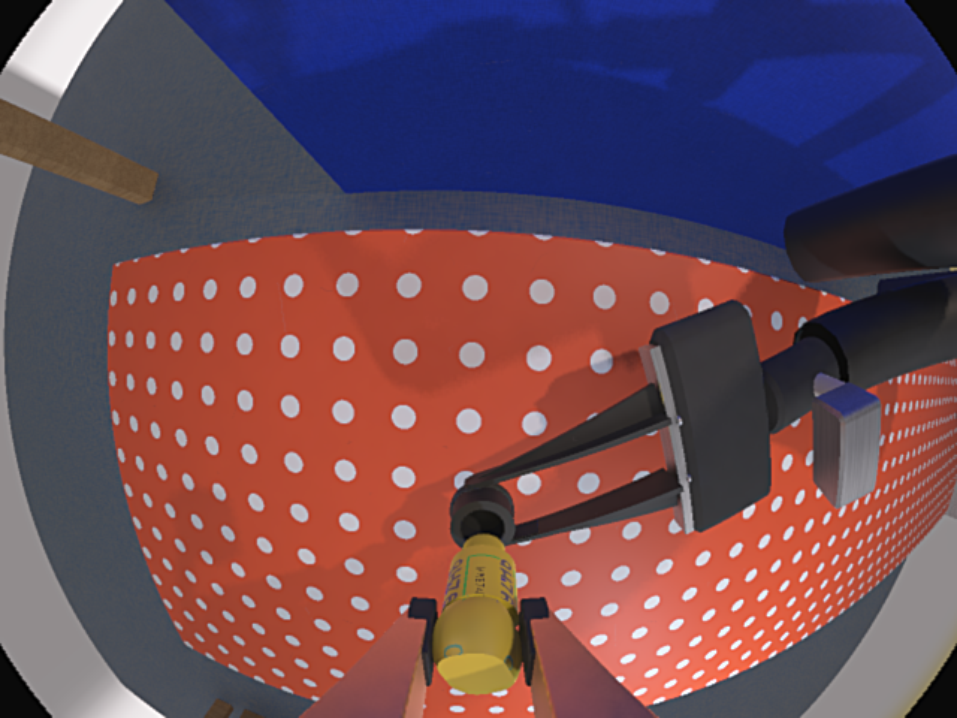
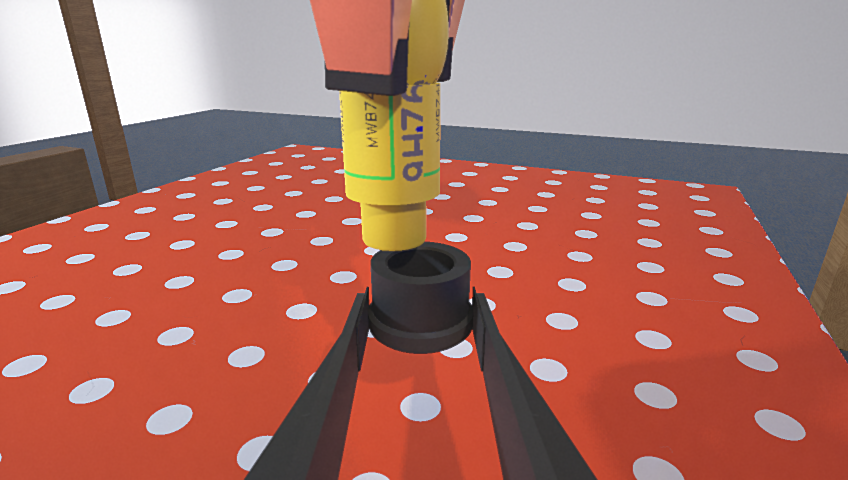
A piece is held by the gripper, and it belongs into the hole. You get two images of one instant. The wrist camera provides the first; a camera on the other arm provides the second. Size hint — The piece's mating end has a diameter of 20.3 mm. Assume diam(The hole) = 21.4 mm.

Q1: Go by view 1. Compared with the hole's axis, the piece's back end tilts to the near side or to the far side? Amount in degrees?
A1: 1.4 degrees to the far side
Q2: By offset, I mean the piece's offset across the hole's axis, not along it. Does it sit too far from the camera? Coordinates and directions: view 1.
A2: Yes.
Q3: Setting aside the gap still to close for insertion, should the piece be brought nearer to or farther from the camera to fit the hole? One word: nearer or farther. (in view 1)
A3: nearer
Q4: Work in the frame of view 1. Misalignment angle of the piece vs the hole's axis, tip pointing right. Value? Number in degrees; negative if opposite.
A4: 2.5
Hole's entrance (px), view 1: (482, 529)
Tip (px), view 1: (483, 550)
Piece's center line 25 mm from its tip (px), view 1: (482, 583)
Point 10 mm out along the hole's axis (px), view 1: (482, 539)
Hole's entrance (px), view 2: (420, 260)
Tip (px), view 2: (394, 239)
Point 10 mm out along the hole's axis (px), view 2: (420, 231)
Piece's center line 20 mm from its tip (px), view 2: (392, 178)
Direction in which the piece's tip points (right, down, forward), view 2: [0.01, 0.94, 0.35]
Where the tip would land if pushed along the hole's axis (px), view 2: (395, 257)
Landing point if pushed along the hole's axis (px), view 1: (483, 543)
